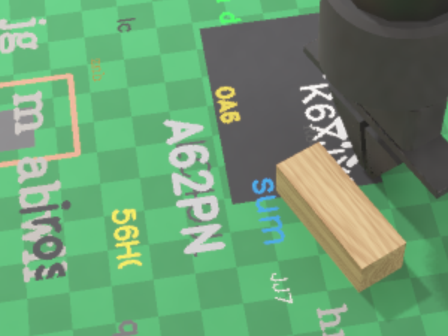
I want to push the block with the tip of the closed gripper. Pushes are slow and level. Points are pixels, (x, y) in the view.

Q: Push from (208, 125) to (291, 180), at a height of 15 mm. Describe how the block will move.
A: It slides along with almost no turn.
